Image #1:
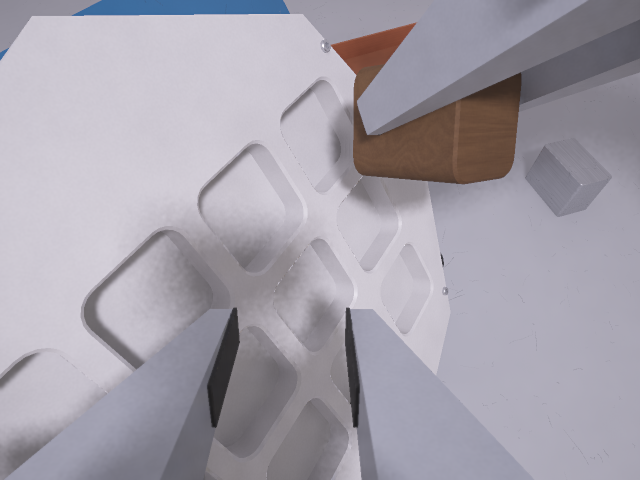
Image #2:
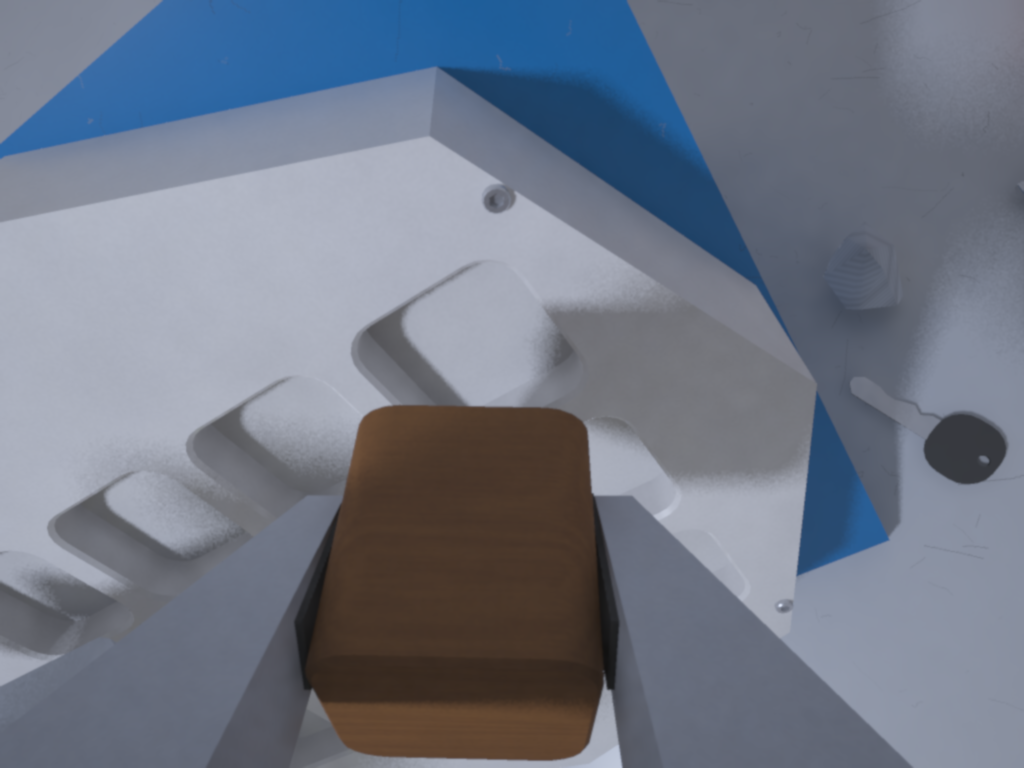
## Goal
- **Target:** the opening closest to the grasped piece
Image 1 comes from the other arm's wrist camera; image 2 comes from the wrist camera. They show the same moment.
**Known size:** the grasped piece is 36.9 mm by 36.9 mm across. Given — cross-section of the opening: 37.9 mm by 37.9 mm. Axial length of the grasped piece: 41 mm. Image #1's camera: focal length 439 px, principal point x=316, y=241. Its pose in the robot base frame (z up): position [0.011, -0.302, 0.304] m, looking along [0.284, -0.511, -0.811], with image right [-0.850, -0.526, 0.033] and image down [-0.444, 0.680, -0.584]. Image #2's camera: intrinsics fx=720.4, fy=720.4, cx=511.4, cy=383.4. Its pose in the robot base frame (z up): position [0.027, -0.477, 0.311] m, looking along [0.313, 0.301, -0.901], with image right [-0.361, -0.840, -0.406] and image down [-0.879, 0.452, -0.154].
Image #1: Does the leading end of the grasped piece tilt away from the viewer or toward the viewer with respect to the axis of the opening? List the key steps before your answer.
If it were straight, the grasped piece would be seen about 55° from end-on
It's seen about 50° from end-on
Its back end leans 55 - 50 = 5° toward the viewer, so its leading end points away from the viewer
=> away

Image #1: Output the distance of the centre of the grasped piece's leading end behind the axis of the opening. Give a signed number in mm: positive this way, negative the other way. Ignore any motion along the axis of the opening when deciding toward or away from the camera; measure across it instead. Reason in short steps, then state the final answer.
Image #1: leading end at x=386, y=123, opening at x=325, y=135
Image #2: leading end at x=476, y=473, opening at x=472, y=365
Let g be the gap along the axis, d the offset away from image #1's camera, and s the offset downward in image #1
s ≈ 0.1 mm
In image #1 it looks 23.0 mm out along the axis: 0.73 g + 0.68 d = 23.0
In image #2 it looks 0.3 mm across the axis (right is positive): 0.99 d + 0.15 s = 0.3
Solving: g = 31.2 mm, d = 0.3 mm
=> 0.3

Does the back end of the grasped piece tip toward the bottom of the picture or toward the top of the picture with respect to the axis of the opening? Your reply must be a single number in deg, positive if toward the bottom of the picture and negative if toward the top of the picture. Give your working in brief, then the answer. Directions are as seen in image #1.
Leading end at x=386, y=123
30 mm back along its center line: x=459, y=120
If it were straight, that would be at x=463, y=106
The difference has a component of 13.2 px toward the bottom of the picture
At about 3.21 px/mm, that's 13.2 / 3.21 = 4.1 mm
Its back end leans asin(4.1 / 30) = 8° that way, so its leading end points toward the top of the picture
=> 8

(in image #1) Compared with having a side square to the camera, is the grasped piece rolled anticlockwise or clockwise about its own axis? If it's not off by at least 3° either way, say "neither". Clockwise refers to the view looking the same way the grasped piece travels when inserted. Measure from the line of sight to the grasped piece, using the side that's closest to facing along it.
neither

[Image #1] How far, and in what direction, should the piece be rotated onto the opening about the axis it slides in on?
33 degrees counterclockwise

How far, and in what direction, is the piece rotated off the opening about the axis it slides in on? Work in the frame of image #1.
33 degrees clockwise

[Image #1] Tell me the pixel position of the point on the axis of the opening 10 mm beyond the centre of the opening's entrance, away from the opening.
x=343, y=132

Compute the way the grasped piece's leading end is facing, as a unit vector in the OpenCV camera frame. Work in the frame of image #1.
[-0.66, -0.17, 0.73]

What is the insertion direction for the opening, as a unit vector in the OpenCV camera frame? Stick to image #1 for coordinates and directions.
[-0.71, -0.02, 0.71]

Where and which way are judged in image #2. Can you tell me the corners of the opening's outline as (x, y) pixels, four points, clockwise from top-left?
x=340, y=346, x=498, y=250, x=596, y=382, x=451, y=457

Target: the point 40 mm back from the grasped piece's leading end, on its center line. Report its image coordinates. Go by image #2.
x=459, y=714

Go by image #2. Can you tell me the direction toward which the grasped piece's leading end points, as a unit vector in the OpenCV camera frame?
[0.02, -0.73, 0.68]

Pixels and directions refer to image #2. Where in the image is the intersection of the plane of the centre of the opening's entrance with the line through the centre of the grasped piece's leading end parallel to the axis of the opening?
x=474, y=365

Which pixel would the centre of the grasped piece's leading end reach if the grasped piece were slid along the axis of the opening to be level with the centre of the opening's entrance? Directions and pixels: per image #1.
x=325, y=136
